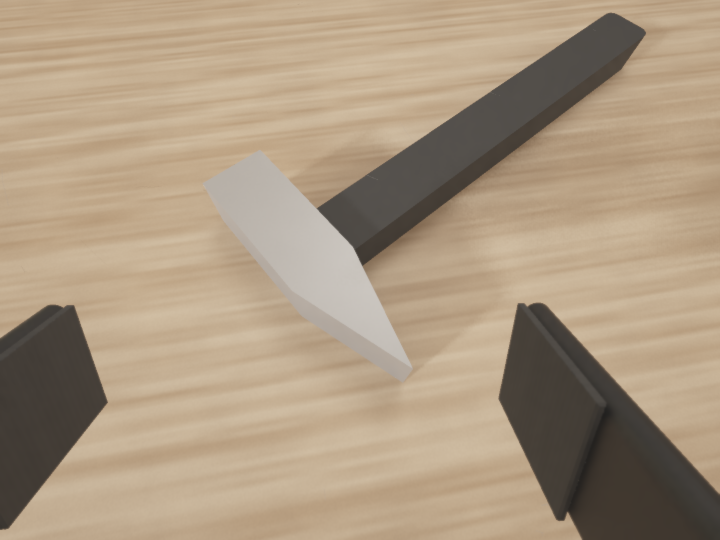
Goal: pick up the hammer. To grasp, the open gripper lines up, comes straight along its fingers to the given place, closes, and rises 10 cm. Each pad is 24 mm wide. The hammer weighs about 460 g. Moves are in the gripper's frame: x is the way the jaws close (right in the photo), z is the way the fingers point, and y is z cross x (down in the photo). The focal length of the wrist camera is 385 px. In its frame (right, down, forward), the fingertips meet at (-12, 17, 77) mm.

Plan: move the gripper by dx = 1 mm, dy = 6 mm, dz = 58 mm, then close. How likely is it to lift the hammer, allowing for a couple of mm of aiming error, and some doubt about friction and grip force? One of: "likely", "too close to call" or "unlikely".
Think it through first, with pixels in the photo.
Open fingertips: (205, 264) and (445, 264)
Their height above the table: 24 mm
Way in: clear.
The fingers overlap it by 16 mm from their tips.
Width at the pads: 40 mm
Once gripped, the pads press on it about 10° from head-on.
Weight: about 460 g
Center of mass: (326, 235)
The pads can hold that.
Answer: likely
